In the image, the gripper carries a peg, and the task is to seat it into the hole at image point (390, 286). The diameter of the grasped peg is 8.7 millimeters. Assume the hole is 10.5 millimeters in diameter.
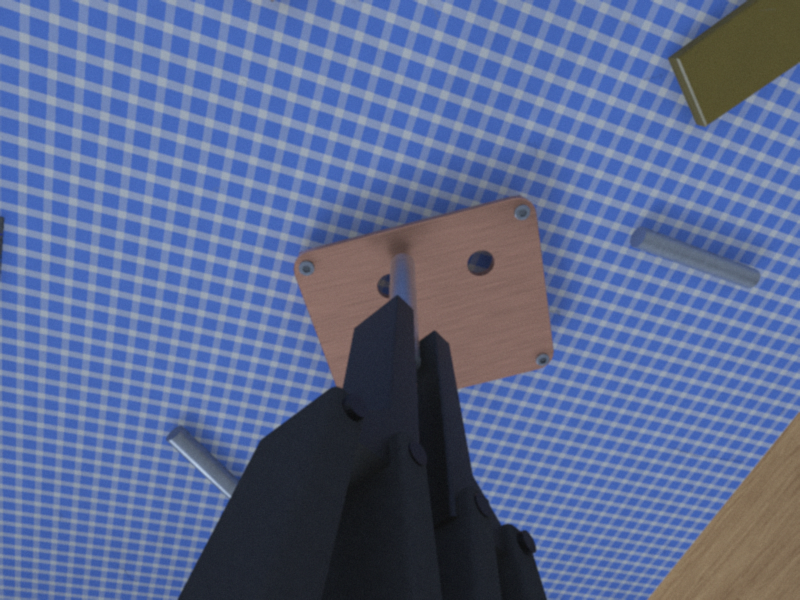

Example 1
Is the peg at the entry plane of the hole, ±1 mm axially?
no
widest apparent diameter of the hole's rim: 28 px
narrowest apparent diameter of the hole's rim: 25 px
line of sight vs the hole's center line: 25°
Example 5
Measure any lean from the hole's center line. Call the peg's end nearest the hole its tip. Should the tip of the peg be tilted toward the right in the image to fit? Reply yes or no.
no
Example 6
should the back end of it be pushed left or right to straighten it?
right
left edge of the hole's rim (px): (377, 288)
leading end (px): (402, 264)
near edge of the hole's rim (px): (388, 273)
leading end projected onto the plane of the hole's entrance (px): (400, 256)
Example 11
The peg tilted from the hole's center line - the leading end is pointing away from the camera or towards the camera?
towards
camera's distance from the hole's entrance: 19.5 cm
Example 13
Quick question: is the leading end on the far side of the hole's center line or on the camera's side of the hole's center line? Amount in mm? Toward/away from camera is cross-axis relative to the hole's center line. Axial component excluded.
camera's side, 11 mm
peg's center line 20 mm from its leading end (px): (402, 292)
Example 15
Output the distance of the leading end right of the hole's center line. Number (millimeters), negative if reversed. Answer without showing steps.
+6
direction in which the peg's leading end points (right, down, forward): [0.00, -0.51, 0.86]
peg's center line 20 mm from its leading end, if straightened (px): (407, 288)
